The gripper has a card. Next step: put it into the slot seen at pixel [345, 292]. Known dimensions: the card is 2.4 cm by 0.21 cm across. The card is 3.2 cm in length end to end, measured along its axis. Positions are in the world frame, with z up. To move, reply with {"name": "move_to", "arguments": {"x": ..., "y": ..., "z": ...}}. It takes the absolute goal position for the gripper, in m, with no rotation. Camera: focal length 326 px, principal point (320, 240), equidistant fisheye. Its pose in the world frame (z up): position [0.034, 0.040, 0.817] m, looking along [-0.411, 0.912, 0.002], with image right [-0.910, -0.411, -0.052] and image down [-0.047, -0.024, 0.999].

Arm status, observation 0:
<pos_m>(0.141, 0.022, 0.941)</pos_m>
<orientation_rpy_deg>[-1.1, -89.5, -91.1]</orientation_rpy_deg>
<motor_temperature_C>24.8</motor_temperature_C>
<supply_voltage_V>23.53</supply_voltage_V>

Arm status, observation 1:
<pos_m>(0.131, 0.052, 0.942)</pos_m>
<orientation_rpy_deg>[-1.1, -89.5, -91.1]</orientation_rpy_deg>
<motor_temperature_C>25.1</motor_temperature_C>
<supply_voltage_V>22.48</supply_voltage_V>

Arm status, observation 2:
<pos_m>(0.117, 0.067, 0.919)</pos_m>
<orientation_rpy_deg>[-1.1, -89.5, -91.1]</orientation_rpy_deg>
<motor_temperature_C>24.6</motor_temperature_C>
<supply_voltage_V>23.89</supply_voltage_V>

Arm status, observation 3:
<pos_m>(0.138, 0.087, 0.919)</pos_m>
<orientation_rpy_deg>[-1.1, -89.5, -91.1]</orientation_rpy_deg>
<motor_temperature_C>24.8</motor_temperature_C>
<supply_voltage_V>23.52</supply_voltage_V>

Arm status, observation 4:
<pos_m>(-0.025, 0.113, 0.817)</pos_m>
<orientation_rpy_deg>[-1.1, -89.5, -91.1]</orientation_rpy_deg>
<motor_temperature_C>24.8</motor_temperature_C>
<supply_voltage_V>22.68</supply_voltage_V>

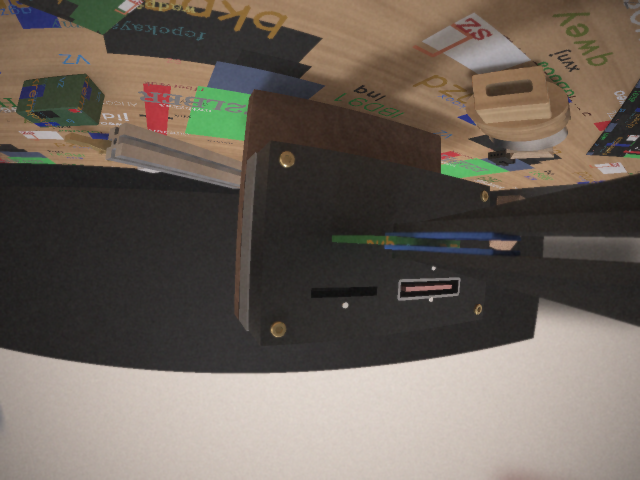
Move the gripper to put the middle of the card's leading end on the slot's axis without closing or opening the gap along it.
{"name": "move_to", "arguments": {"x": -0.020, "y": 0.113, "z": 0.835}}
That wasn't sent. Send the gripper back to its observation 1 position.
{"name": "move_to", "arguments": {"x": 0.131, "y": 0.052, "z": 0.942}}
